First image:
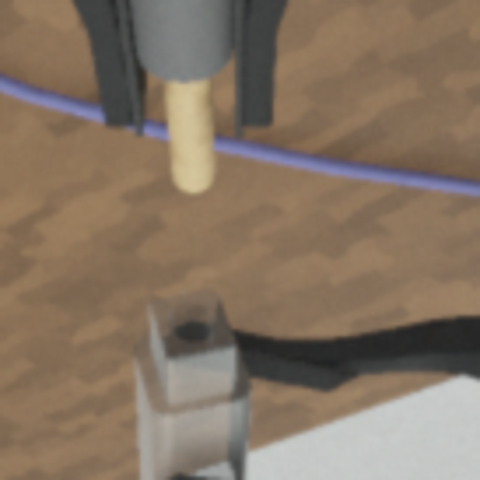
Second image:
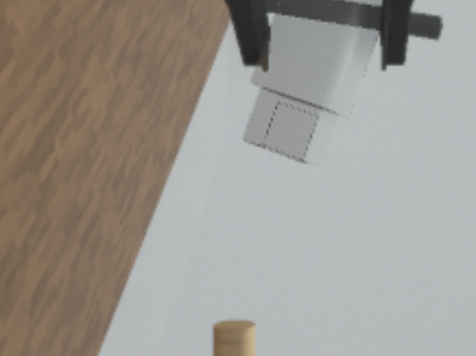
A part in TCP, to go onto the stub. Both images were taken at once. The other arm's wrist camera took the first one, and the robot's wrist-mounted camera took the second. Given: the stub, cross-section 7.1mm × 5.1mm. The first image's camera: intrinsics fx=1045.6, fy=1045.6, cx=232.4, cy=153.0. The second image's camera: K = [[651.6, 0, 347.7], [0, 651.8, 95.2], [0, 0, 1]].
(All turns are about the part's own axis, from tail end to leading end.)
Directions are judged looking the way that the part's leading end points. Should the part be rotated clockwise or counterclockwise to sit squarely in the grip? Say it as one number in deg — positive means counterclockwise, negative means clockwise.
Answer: +16
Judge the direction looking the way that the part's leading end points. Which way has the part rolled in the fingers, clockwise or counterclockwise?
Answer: clockwise
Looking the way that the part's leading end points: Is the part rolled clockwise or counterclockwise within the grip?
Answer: clockwise
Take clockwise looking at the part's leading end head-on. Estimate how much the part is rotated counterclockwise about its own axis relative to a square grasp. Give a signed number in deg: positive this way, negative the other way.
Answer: +16
